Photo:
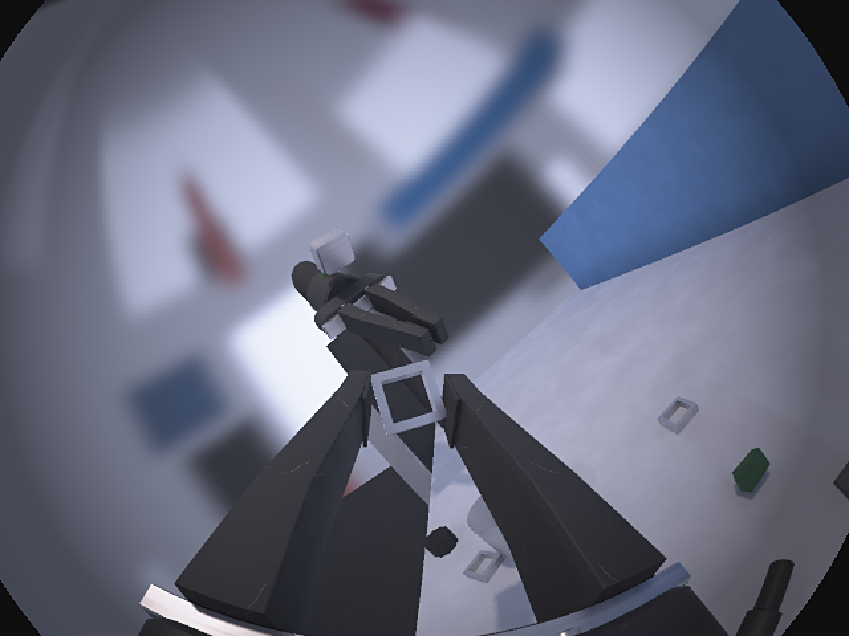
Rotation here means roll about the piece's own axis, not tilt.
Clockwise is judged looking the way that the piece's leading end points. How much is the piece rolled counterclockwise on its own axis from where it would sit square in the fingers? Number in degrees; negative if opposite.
18

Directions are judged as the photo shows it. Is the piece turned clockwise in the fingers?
no

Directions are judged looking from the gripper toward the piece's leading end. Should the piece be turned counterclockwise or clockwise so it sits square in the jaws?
clockwise

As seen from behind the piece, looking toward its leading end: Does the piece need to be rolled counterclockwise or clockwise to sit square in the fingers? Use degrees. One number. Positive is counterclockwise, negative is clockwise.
-18
